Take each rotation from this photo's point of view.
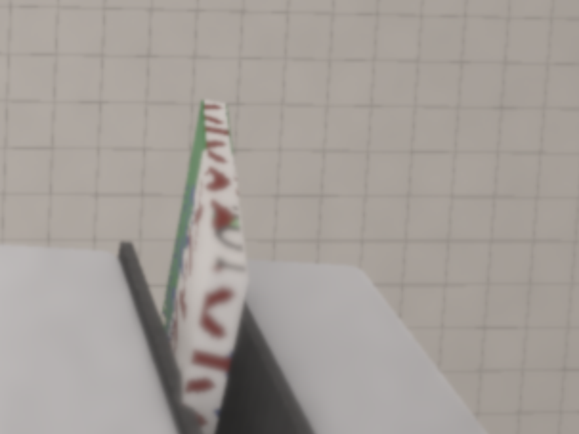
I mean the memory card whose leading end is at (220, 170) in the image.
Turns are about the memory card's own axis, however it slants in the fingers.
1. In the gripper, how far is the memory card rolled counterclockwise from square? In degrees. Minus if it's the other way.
-16
